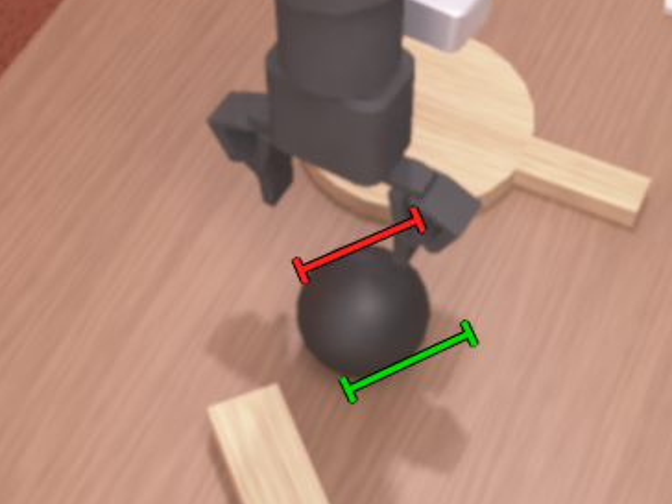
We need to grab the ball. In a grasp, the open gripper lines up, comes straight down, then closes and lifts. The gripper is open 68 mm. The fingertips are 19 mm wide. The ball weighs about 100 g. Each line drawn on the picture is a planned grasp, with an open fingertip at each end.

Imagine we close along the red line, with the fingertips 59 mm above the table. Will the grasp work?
No
